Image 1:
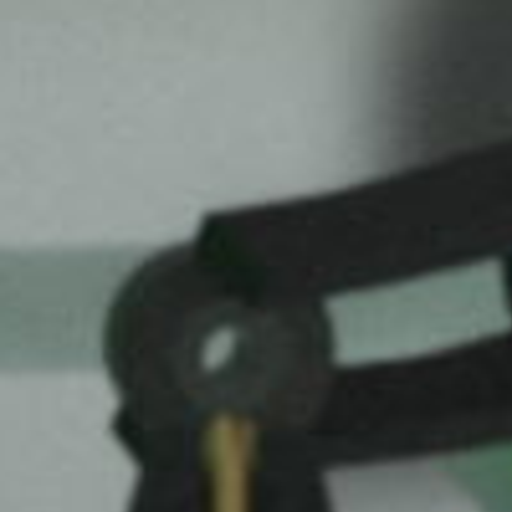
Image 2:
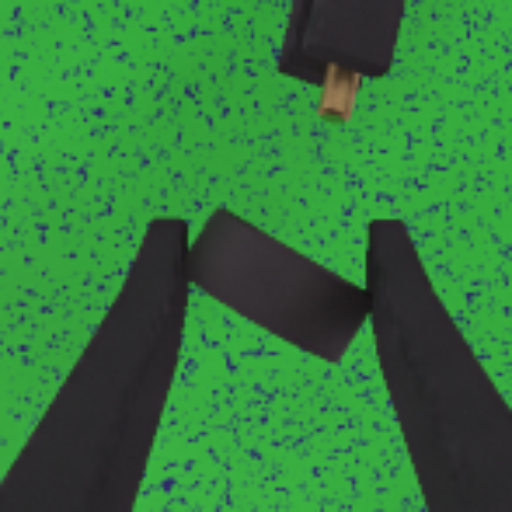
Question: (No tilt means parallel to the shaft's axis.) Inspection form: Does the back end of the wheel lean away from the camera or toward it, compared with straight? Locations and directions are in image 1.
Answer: The back end leans 14.6° away from the camera.
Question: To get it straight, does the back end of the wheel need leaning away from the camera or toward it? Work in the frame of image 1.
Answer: Toward the camera
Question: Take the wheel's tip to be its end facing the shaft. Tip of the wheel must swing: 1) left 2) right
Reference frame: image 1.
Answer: 1
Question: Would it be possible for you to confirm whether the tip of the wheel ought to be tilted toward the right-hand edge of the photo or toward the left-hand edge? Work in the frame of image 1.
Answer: It ought to be tilted toward the left-hand edge.
